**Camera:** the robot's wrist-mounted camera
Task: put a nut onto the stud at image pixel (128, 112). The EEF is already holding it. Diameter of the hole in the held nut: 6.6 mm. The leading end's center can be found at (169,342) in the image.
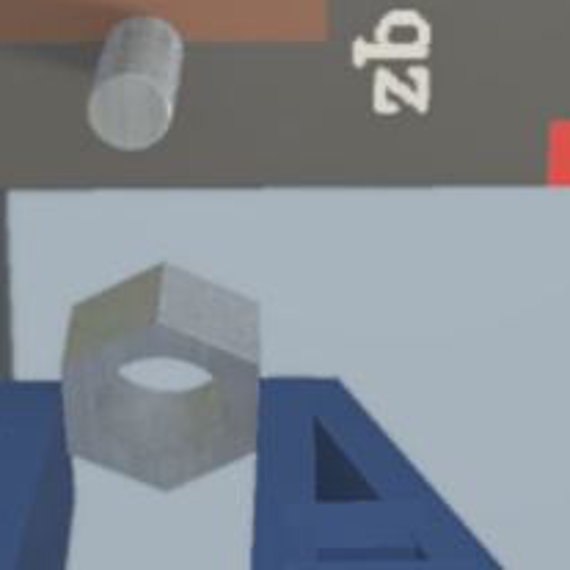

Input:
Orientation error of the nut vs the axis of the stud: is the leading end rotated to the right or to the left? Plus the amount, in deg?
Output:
Left, 2°

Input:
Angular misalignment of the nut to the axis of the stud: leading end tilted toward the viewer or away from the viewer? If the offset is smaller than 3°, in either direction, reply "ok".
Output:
Toward

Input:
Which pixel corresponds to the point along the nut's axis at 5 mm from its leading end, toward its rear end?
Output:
(161,408)

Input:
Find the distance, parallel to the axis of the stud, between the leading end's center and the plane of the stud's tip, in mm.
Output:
30 mm

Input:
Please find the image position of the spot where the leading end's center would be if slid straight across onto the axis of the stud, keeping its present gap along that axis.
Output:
(72,338)

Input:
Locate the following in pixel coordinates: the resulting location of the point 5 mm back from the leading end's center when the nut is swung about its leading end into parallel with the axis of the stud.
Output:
(161,395)

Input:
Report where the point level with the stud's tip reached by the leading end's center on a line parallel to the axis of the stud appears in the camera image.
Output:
(201,116)
